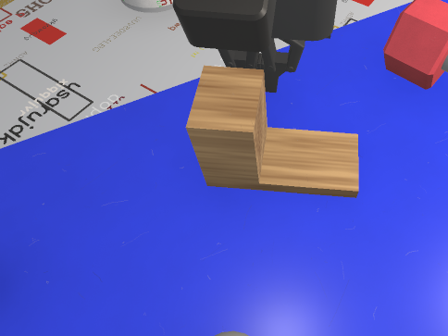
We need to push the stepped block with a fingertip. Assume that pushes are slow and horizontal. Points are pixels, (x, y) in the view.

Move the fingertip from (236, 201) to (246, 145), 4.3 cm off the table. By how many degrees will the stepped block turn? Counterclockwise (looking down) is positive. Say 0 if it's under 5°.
0

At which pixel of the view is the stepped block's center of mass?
(250, 138)
